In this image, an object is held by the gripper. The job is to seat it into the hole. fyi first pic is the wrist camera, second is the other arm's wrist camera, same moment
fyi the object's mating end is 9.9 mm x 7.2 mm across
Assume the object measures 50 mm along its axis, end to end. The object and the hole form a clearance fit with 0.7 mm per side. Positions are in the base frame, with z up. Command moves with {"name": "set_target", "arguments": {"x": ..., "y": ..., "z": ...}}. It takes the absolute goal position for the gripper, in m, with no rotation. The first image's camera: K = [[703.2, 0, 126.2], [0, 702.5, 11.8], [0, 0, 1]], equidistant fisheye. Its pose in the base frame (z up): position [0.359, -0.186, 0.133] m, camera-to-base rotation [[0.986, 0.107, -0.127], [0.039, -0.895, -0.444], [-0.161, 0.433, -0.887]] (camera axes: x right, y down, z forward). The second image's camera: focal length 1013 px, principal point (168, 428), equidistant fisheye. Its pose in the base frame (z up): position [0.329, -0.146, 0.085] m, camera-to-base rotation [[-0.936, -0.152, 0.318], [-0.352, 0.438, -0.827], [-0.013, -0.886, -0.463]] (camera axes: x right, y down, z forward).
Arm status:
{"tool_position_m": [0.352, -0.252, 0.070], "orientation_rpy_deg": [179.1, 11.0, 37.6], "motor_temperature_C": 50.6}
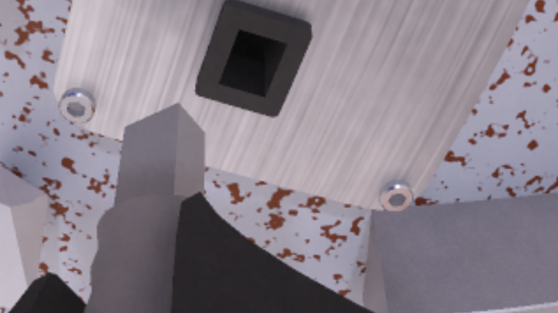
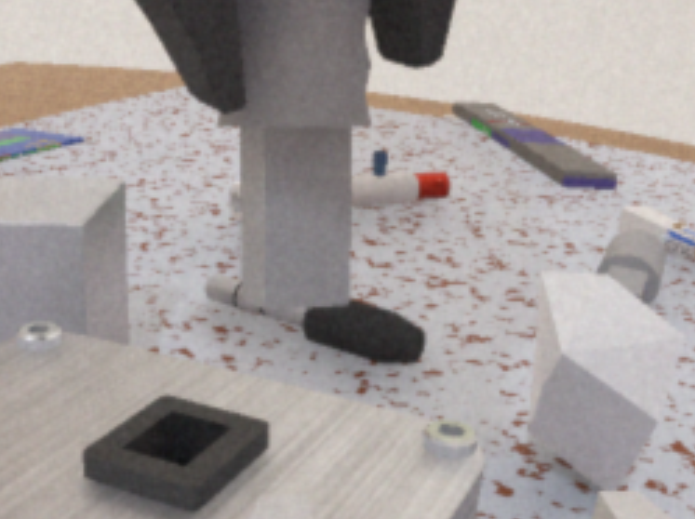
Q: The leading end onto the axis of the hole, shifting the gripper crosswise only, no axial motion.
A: {"name": "set_target", "arguments": {"x": 0.365, "y": -0.249, "z": 0.070}}

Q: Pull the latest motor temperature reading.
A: 50.6 C

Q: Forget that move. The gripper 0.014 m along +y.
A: {"name": "set_target", "arguments": {"x": 0.352, "y": -0.238, "z": 0.070}}
